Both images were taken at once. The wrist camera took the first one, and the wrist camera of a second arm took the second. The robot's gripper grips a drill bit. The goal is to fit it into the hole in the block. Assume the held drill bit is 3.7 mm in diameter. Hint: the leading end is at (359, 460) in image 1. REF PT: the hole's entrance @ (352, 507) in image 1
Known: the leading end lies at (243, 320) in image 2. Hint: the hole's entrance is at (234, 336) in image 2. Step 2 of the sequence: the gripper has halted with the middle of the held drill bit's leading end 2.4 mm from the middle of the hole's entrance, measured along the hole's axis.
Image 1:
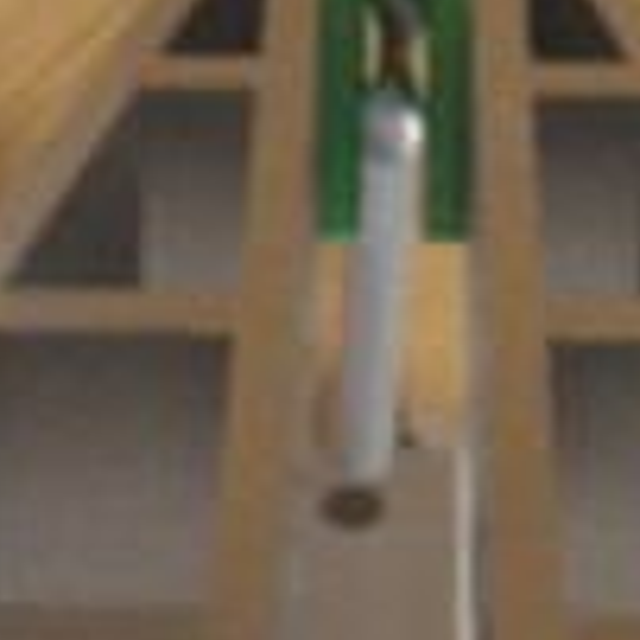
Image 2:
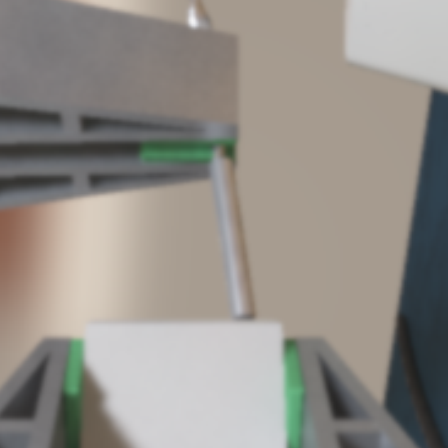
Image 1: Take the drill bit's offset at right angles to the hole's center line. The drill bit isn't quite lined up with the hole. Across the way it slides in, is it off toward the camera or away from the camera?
away
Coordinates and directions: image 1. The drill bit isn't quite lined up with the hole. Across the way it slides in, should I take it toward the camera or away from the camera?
toward
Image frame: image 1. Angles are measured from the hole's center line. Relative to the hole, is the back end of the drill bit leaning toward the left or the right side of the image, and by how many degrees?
Toward the right side, 3 degrees
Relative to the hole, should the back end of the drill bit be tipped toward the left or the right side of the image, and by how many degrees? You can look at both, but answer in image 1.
Toward the left side, 3 degrees
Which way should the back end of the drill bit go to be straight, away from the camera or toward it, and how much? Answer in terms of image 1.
Away from the camera, 7 degrees.
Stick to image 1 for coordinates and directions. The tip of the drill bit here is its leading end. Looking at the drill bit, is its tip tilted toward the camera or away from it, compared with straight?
away
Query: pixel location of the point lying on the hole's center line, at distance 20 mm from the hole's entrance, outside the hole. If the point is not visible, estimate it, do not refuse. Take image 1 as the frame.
(354, 242)
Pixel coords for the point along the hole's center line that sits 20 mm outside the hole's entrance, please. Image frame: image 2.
(231, 214)
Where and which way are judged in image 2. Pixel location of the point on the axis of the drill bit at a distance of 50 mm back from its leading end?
(201, 31)
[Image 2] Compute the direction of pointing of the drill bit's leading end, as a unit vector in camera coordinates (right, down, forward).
[0.12, 0.93, -0.36]
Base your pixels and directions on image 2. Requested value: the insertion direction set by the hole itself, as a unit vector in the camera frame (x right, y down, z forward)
[0.00, 0.91, -0.41]
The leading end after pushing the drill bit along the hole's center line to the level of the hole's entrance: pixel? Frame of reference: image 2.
(244, 335)
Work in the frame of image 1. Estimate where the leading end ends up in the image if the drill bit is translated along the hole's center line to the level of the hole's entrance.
(359, 490)
